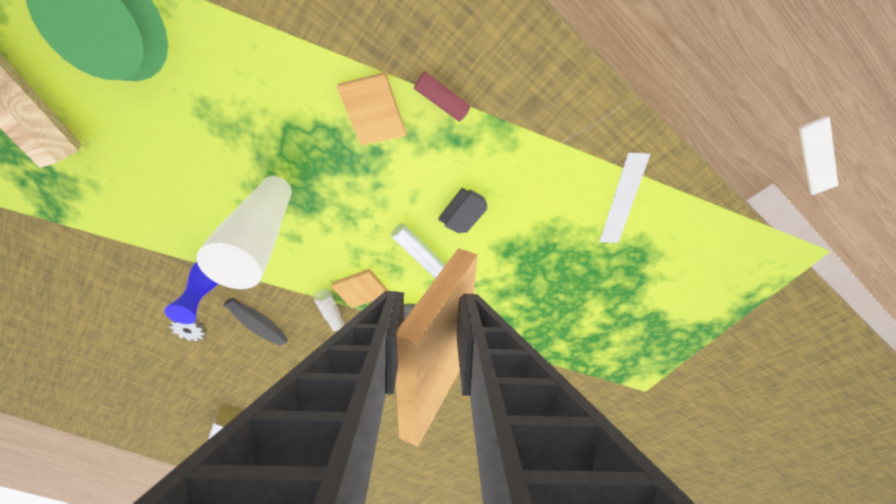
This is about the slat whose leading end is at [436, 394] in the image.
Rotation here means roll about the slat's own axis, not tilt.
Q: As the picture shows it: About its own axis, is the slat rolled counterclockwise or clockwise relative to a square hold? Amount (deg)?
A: Clockwise, 25.6 degrees

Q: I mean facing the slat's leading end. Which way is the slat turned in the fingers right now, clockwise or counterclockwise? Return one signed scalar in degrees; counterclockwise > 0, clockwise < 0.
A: 25.6

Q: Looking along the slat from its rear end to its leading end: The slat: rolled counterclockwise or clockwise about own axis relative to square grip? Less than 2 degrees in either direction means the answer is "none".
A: Clockwise

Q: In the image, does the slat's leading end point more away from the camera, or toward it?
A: Away

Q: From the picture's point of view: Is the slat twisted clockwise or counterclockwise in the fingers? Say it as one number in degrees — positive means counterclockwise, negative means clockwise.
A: -25.6
